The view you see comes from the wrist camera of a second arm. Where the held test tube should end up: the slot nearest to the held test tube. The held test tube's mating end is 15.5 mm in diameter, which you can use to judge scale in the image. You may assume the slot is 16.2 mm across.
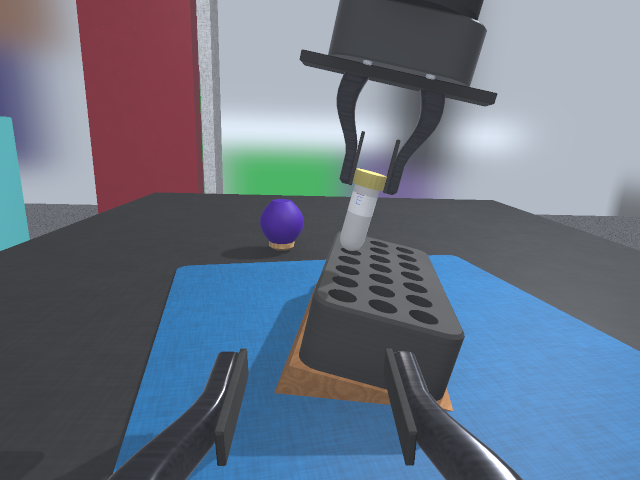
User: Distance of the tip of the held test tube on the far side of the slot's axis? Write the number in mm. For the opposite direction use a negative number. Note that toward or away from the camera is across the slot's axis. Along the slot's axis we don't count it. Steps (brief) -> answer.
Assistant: Leading end at (348, 249), slot at (347, 270)
Gap along the axis ≈ 14.3 mm
Pushed straight in, it lands at (343, 270)
Its miss has a component of 1.4 px towards the camera
Scale that way ≈ 0.49 px/mm
Offset = 1.4 / 0.49 = 2.9 mm
So: -2.9
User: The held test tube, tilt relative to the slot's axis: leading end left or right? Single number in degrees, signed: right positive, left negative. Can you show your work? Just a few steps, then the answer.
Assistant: Leading end at (348, 249)
50 mm back along its center line: (371, 173)
If it were straight, that would be at (368, 172)
The difference has a component of 2.7 px right
At about 1.67 px/mm, that's 2.7 / 1.67 = 1.6 mm
Its rear end leans asin(1.6 / 50) = 2° that way, so its leading end points left
So: -2
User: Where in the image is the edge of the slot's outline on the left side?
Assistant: (335, 266)
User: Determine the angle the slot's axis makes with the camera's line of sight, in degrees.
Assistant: 72 deg
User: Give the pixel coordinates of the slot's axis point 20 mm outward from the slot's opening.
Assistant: (354, 241)
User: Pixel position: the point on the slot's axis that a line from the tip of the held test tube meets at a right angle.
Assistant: (352, 249)
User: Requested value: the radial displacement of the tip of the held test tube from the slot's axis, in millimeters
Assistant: 3.7 mm
